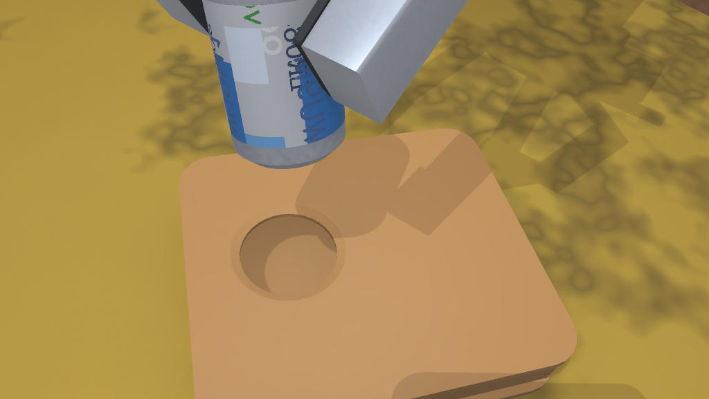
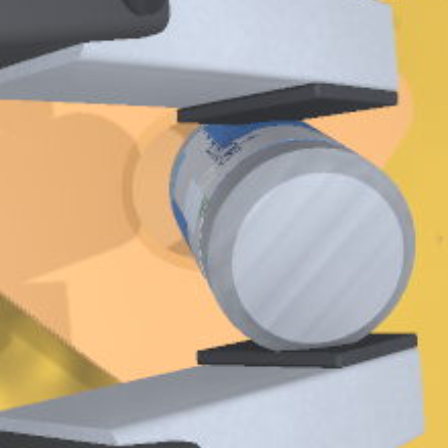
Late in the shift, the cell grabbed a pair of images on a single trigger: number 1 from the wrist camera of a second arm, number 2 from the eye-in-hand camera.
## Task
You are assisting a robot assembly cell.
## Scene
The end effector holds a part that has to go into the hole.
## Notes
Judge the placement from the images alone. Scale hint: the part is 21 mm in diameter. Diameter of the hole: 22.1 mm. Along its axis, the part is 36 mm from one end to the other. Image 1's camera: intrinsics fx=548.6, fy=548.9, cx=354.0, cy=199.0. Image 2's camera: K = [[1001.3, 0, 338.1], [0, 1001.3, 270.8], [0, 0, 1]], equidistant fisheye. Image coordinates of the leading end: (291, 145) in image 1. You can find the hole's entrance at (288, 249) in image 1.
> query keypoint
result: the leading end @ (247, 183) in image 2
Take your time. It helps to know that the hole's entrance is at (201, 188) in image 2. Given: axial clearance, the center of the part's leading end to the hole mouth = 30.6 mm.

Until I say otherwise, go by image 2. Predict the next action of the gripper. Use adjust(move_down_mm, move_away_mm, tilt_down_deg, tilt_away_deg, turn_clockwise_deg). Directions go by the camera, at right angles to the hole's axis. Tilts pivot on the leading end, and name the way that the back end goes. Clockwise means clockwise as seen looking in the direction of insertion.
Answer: adjust(-0.8, 3.1, -14, 11, 0)
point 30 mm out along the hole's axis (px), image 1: (286, 159)
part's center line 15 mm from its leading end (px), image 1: (280, 69)
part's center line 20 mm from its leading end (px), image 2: (282, 220)
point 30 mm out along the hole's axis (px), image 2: (266, 172)
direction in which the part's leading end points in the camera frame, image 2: [-0.28, -0.29, 0.92]
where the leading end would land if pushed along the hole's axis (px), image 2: (184, 197)
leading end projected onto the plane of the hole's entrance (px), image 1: (292, 238)
